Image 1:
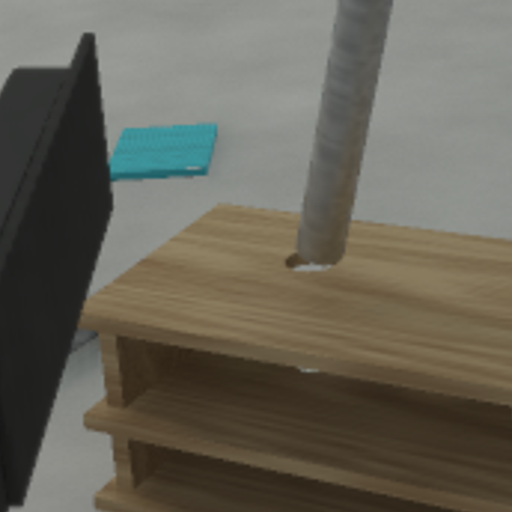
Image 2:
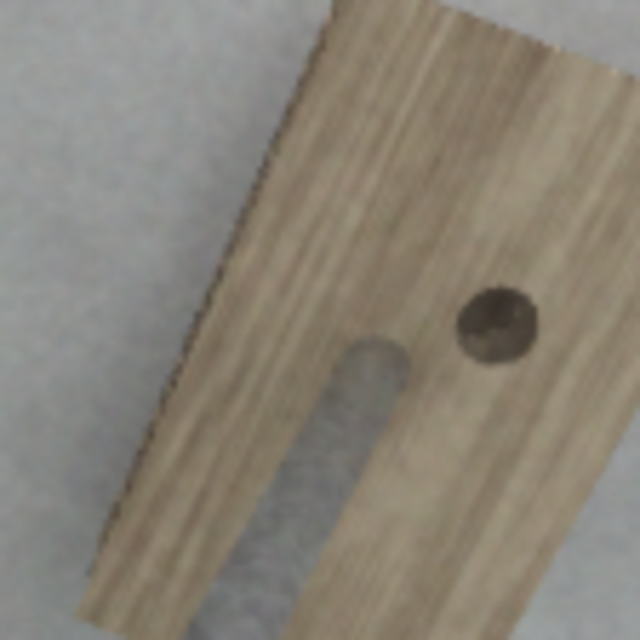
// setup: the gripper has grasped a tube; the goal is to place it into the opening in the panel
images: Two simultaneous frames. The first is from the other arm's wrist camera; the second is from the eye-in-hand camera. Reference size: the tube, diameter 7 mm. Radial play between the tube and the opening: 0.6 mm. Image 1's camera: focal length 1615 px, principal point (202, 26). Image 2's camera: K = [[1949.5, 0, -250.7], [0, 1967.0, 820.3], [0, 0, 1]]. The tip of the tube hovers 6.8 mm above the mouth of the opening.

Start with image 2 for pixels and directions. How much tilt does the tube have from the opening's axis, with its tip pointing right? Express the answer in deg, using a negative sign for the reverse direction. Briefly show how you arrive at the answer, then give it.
Tip at (375, 368)
30 mm back along its center line: (299, 510)
If it were straight, that would be at (389, 436)
The difference has a component of 79.7 px left
At about 11.7 px/mm, that's 79.7 / 11.7 = 6.8 mm
Its rear end leans asin(6.8 / 30) = 13° that way, so its tip points right
Final answer: 13
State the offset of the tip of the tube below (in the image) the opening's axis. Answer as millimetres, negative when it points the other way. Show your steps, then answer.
Tip at (375, 368), opening at (497, 327)
Gap along the axis ≈ 6.8 mm
Pushed straight in, it lands at (372, 355)
Its miss has a component of 33.4 px down in the image
Scale that way ≈ 10.01 px/mm
Offset = 33.4 / 10.01 = 3.3 mm
Final answer: 3.3
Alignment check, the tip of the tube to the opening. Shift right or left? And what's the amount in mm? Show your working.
Tip at (375, 368), opening at (497, 327)
Gap along the axis ≈ 6.8 mm
Pushed straight in, it lands at (372, 355)
Its miss has a component of 120.4 px left
Scale that way ≈ 10.19 px/mm
Offset = 120.4 / 10.19 = 11.8 mm
Final answer: 11.8 mm right
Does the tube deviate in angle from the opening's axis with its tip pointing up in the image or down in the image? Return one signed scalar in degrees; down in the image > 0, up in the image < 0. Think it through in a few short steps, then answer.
Tip at (375, 368)
30 mm back along its center line: (299, 510)
If it were straight, that would be at (389, 436)
The difference has a component of 83.7 px down in the image
At about 11.27 px/mm, that's 83.7 / 11.27 = 7.4 mm
Its rear end leans asin(7.4 / 30) = 14° that way, so its tip points up in the image
Final answer: -14
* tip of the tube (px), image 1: (319, 249)
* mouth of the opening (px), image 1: (311, 260)
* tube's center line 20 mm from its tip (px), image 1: (341, 134)
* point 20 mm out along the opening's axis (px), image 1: (301, 134)
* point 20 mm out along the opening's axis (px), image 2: (518, 366)
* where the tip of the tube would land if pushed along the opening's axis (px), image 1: (323, 294)
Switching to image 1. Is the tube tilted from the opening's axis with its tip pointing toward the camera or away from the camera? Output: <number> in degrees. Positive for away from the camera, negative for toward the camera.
16
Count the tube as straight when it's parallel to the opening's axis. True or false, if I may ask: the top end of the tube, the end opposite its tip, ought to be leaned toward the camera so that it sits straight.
False
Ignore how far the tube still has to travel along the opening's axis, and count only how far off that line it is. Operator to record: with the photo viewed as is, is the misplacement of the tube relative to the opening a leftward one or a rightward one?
Rightward
